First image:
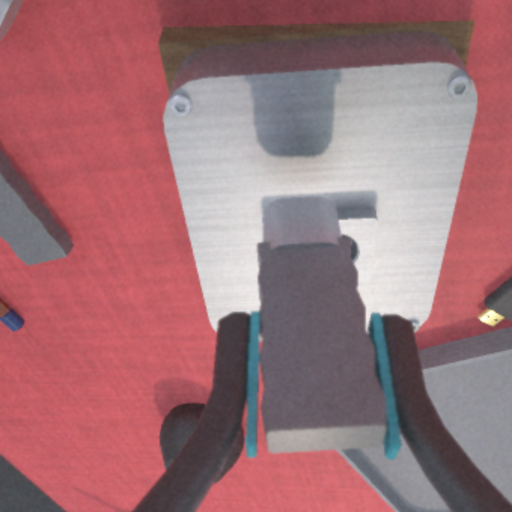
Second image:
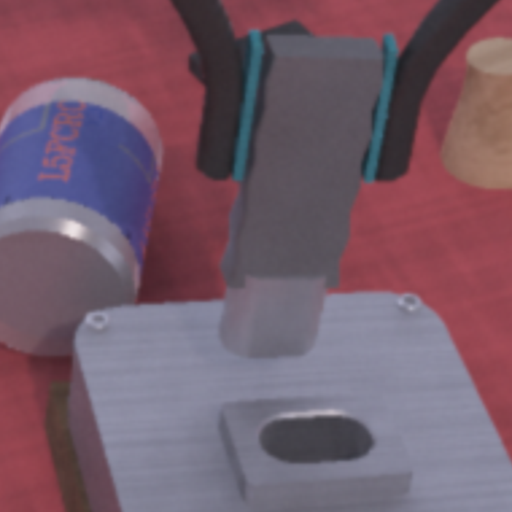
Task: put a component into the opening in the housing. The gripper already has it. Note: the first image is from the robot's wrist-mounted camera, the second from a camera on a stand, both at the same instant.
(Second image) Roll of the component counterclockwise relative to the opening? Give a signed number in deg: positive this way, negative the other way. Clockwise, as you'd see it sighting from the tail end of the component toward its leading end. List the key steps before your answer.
Across its leading end, its midline runs from [221, 341] to [311, 340]
Matched to the opening, that would run from [221, 342] to [311, 340]
So it's rolled about 1° clockwise
=> -1
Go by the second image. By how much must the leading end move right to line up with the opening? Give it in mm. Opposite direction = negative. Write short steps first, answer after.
Leading end at [266, 341], opening at [316, 436]
Gap along the axis ≈ 7.5 mm
Pushed straight in, it lands at [261, 372]
Its miss has a component of 63.8 px left
Scale that way ≈ 5.35 px/mm
Offset = 63.8 / 5.35 = 11.9 mm
=> 11.9
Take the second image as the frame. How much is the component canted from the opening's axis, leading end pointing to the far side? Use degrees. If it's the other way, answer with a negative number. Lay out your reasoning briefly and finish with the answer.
If it were straight, the component would be seen about 53° from end-on
It's seen about 54° from end-on
Its tail end leans 54 - 53 = 1° to the far side, so its leading end points to the near side
=> -1
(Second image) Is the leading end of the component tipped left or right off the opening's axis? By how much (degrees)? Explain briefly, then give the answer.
Leading end at [266, 341]
50 mm back along its center line: [311, 117]
If it were straight, that would be at [299, 117]
The difference has a component of 12.0 px right
At about 5.62 px/mm, that's 12.0 / 5.62 = 2.1 mm
Its tail end leans asin(2.1 / 50) = 2° that way, so its leading end points left
=> 2° left
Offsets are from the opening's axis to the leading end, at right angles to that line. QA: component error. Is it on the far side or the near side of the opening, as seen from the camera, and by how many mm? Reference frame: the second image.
Far side, 16.4 mm
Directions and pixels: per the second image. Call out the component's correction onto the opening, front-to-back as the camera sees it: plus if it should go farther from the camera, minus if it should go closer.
-16.4 mm
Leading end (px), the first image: [299, 214]
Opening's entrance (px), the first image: [320, 254]
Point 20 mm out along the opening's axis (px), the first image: [324, 303]
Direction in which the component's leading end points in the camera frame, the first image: [-0.04, -0.76, 0.65]
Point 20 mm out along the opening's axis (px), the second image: [330, 350]
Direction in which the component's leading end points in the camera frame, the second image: [-0.18, 0.85, 0.49]
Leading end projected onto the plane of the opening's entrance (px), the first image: [298, 197]
